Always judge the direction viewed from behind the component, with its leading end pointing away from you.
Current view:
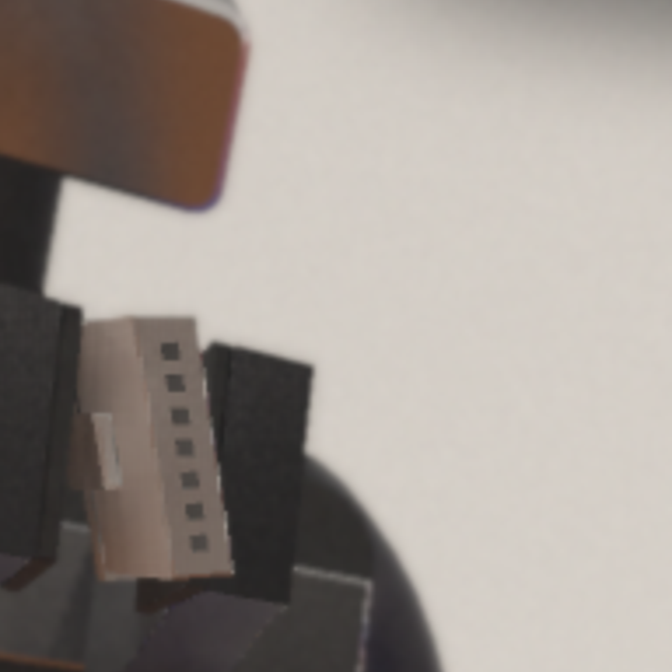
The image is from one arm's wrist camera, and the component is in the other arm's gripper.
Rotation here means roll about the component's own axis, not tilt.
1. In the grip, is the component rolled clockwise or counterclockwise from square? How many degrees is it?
clockwise, 16 deg
